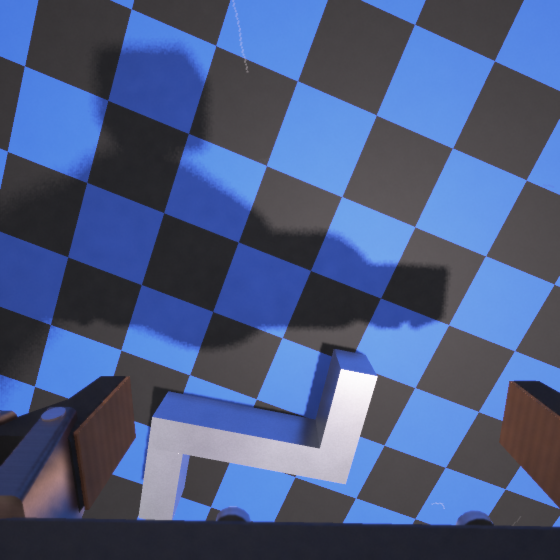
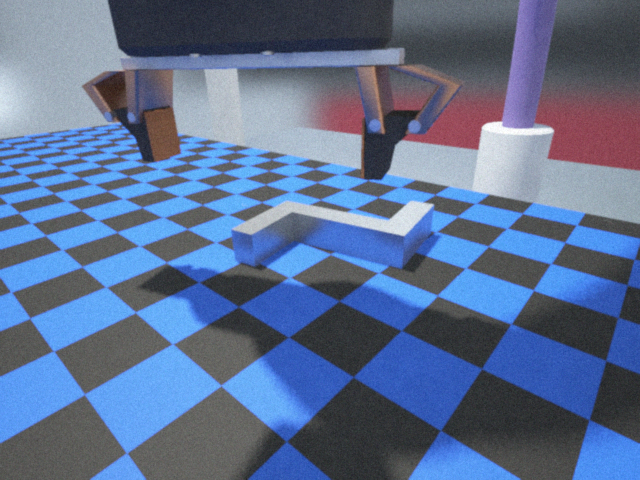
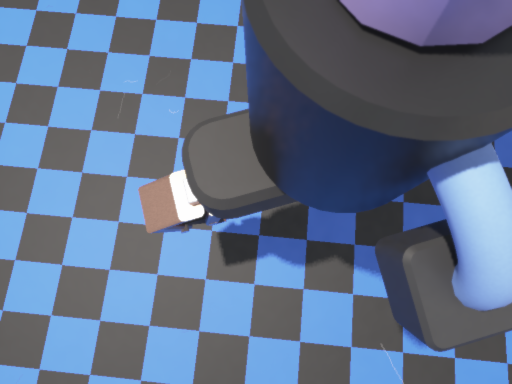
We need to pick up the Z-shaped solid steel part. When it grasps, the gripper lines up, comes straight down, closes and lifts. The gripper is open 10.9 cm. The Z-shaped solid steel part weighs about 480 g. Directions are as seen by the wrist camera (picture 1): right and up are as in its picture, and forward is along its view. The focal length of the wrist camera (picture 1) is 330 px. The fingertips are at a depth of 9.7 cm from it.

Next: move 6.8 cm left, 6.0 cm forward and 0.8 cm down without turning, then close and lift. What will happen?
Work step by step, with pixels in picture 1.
Open fingertips: (47, 375) and (275, 378)
Their height above the table: 1.1 cm
Way in: clear.
Between the pads: nothing. They close 0.4 cm to the side of it.
Answer: The fingers miss it, and close on air.

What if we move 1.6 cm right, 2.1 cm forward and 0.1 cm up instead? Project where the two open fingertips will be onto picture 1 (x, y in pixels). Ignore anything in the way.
(204, 382) and (508, 386)

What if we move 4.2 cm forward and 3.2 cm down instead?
(177, 444) and (435, 448)

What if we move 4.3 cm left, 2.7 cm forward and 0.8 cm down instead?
(52, 401) and (340, 405)
